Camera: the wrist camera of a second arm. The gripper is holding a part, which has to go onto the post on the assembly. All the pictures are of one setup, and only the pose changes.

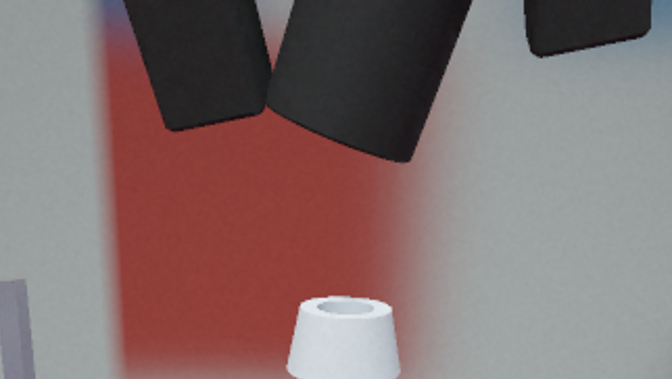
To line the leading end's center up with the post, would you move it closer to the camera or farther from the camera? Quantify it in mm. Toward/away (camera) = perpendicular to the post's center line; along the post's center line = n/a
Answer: Closer, 2.7 mm
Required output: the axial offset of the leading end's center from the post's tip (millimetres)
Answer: 16.8 mm

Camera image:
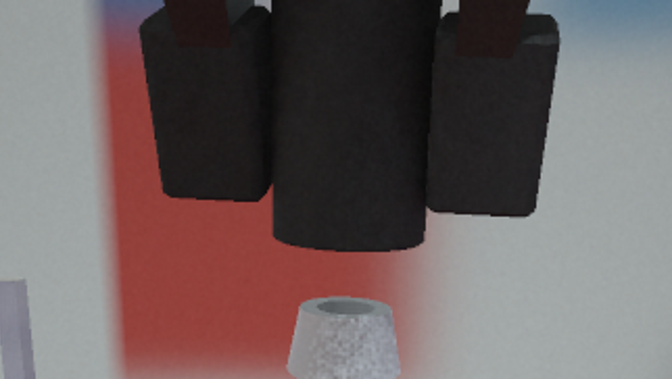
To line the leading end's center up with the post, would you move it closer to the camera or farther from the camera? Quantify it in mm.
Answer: 0.0 mm
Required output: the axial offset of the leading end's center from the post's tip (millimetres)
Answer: 7.0 mm

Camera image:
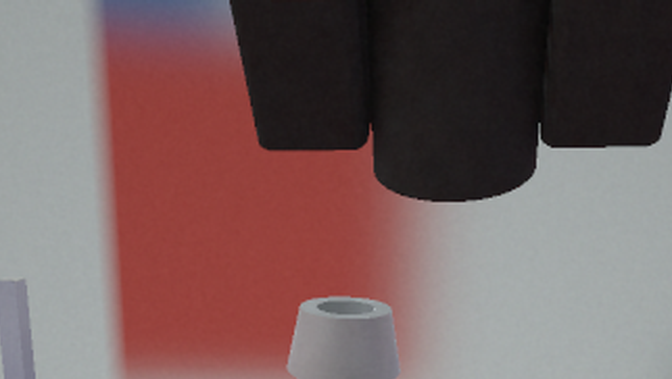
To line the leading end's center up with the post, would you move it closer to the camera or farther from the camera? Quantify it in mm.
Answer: Farther, 0.8 mm
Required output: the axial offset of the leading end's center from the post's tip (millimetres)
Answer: 14.1 mm

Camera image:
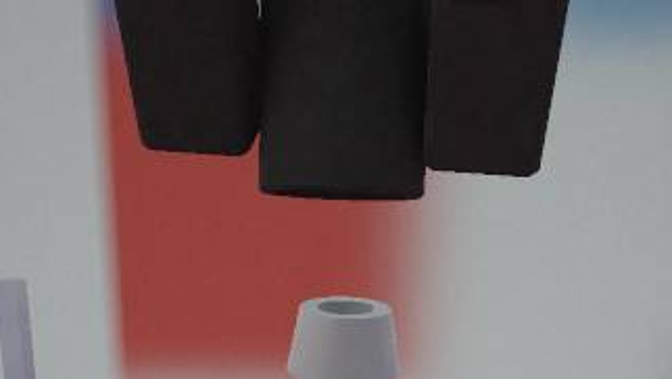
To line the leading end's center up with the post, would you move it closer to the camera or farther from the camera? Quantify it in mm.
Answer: Farther, 4.9 mm
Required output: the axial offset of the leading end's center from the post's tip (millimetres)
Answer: 11.8 mm

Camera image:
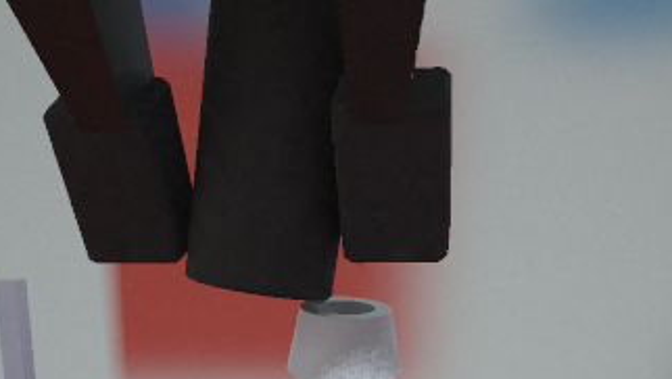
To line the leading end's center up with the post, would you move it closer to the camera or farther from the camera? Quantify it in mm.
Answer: Closer, 1.7 mm
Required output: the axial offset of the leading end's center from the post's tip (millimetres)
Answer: 1.5 mm

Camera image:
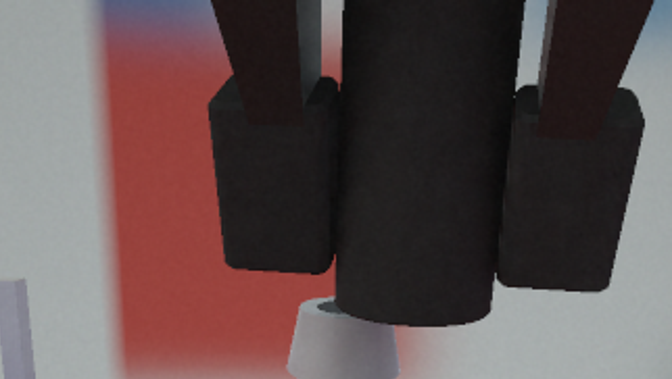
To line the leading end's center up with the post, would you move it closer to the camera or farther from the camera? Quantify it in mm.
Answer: Farther, 4.7 mm
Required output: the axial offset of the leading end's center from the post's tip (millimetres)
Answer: 1.4 mm
